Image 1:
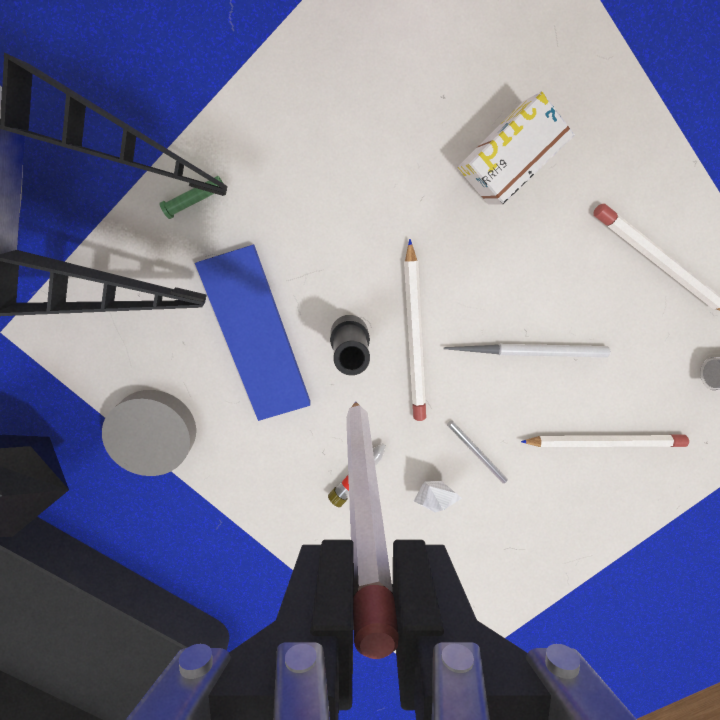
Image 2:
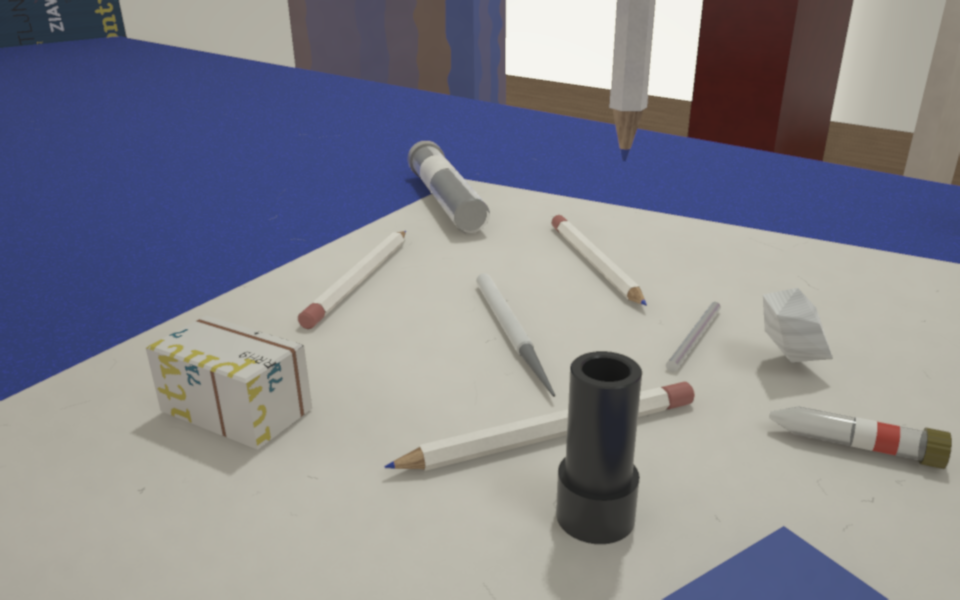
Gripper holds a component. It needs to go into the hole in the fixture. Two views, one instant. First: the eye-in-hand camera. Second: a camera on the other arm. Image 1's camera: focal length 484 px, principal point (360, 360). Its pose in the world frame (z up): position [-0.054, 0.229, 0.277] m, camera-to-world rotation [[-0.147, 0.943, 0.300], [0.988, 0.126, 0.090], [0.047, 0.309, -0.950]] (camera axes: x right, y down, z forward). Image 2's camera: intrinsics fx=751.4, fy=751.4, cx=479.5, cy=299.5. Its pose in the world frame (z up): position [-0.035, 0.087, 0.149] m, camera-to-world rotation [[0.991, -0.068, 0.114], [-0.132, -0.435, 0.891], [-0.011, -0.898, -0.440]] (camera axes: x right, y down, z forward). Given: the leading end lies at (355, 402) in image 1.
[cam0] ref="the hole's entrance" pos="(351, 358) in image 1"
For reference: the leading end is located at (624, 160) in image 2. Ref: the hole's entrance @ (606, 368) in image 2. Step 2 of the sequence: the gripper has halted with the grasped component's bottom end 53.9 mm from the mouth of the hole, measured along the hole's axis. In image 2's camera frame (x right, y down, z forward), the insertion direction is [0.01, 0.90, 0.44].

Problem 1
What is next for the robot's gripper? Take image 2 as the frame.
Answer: It's lined up and straight, so guide it straight in.
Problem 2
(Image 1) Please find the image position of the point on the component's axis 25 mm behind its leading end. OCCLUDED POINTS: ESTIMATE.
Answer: (358, 431)
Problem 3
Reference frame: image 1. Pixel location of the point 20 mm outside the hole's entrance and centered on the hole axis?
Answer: (353, 371)
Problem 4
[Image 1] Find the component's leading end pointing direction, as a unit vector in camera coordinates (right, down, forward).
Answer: [-0.04, -0.31, 0.95]
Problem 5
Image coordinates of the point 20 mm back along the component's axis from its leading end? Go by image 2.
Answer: (631, 68)
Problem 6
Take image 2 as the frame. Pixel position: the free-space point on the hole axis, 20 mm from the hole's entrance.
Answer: (611, 297)
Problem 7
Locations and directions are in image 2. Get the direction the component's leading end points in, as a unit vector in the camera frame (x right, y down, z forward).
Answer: [0.01, 0.90, 0.44]
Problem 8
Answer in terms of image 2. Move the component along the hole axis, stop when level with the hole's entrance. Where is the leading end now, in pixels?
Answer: (608, 368)
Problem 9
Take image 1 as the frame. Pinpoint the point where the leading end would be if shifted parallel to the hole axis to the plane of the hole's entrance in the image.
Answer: (351, 359)
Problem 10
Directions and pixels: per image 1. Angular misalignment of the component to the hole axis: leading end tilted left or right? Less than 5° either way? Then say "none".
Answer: none
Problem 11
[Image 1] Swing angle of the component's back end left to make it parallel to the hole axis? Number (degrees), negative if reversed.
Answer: 0
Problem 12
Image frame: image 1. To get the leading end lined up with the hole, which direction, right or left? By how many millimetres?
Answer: Right, 0.2 mm
